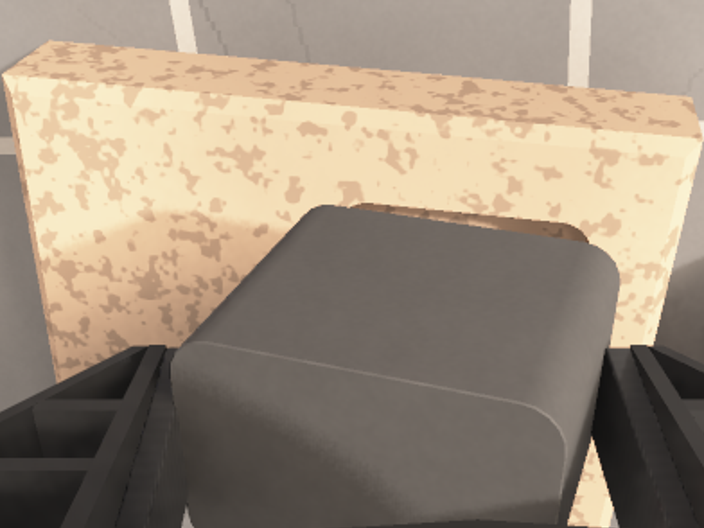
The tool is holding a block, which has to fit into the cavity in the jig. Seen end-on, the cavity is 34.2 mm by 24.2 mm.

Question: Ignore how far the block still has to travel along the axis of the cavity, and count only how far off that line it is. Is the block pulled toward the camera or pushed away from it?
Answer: pulled

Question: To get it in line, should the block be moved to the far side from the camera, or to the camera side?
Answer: To the far side from the camera, 14.5 mm.

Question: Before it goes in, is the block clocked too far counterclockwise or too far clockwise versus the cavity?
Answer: counterclockwise

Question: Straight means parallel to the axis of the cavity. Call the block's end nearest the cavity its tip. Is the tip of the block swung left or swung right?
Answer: It's swung right.

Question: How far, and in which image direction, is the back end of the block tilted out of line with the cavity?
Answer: 10° to the left
